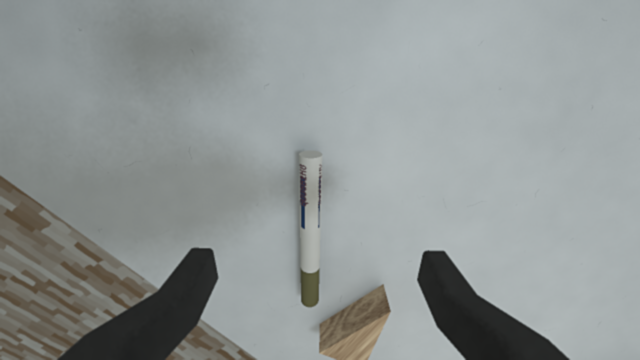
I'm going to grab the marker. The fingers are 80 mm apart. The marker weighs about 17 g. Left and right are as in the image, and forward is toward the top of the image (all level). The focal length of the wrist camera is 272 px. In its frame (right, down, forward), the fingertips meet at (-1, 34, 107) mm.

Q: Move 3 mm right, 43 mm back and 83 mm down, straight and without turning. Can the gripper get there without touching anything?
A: Yes.

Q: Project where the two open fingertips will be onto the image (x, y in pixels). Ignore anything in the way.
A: (268, 229) and (377, 230)

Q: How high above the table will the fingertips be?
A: 19 mm

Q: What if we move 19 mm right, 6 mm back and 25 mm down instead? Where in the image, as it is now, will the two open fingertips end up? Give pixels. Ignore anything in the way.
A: (276, 236) and (440, 238)

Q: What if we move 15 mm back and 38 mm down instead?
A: (244, 236) and (392, 238)
